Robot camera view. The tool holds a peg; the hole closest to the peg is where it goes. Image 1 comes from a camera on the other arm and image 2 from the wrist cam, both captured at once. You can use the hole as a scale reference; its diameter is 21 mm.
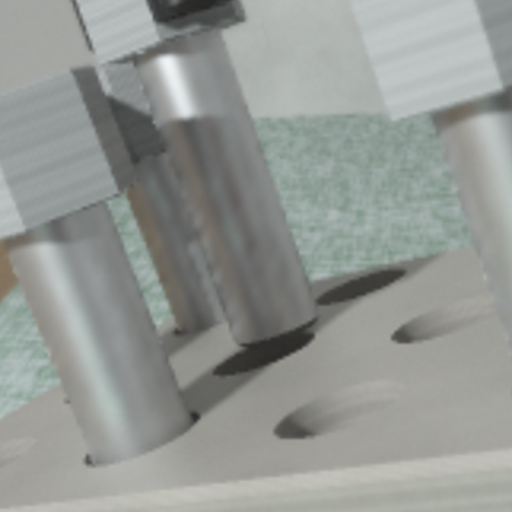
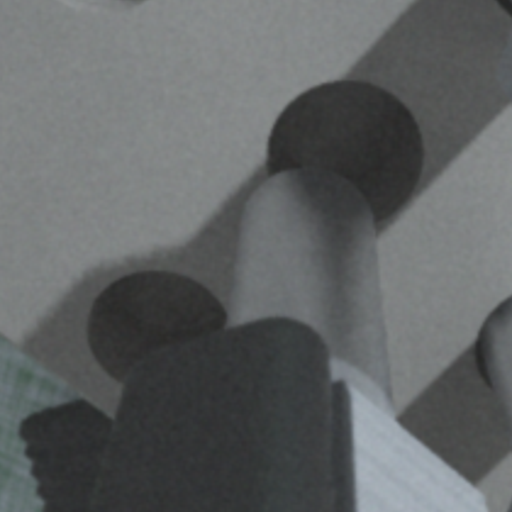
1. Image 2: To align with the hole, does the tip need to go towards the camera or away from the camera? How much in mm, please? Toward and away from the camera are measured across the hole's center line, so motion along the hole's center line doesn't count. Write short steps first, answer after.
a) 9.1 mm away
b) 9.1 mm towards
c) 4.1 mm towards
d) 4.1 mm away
Image 2: tip at [307, 224], hole at [344, 157]
Image 1: tip at [279, 334], hole at [264, 353]
Let g be the gap along the axis, d the offset away from image 2's camera, and s the offset to the right in image 2
s ≈ -5.6 mm
In image 2 it looks 8.4 mm out along the axis: 0.35 g + 0.94 d + 0.05 s = 8.4
In image 1 it looks 2.5 mm out along the axis: 0.98 g + 0.21 d - 0.03 s = 2.5
Solving: g = 0.4 mm, d = 9.1 mm
Final answer: b
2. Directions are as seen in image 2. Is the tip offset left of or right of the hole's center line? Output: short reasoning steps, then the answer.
Tip at [307, 224], hole at [344, 157]
Gap along the axis ≈ 0.4 mm
Pushed straight in, it lands at [307, 223]
Its miss has a component of 41.8 px left
Scale that way ≈ 7.41 px/mm
Offset = 41.8 / 7.41 = 5.6 mm
Final answer: left
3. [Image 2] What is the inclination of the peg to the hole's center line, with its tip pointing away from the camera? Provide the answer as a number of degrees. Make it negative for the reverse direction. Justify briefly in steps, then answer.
Tip at [307, 224]
20 mm back along its center line: [306, 297]
If it were straight, that would be at [309, 292]
The difference has a component of 4.4 px away from the camera
At about 7.37 px/mm, that's 4.4 / 7.37 = 0.6 mm
Its tail end leans asin(0.6 / 20) = 2° that way, so its tip points towards the camera
Final answer: -2
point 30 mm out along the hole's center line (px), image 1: [209, 207]
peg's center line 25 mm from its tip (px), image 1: [237, 216]
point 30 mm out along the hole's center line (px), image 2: [356, 255]
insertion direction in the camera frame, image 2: [-0.02, -0.49, 0.87]
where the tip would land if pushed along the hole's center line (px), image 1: [280, 336]
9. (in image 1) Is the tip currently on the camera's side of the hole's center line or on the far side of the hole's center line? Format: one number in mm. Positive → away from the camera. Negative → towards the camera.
9.9
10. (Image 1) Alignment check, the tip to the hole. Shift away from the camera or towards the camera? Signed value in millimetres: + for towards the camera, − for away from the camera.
9.9
